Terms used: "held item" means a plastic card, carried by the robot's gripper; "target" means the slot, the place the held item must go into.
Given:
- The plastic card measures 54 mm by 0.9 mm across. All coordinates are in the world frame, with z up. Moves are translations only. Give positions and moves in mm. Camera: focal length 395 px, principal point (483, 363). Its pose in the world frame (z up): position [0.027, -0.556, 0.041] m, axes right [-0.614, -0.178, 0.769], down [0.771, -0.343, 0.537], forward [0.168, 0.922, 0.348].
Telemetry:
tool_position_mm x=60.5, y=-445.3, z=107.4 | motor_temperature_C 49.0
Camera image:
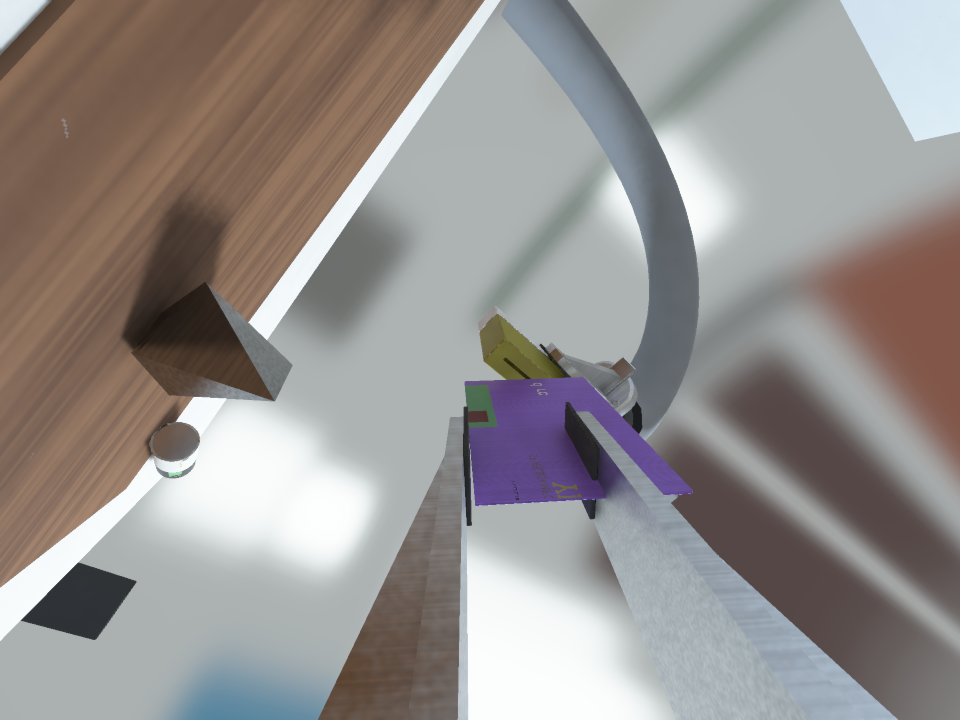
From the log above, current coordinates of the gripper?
x=60.5, y=-445.3, z=107.4
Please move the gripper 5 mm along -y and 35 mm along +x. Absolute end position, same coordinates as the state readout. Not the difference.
x=95.5, y=-450.3, z=107.4
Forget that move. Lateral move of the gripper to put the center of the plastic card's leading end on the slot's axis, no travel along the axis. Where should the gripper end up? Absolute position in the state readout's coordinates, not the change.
x=60.4, y=-445.9, z=121.4
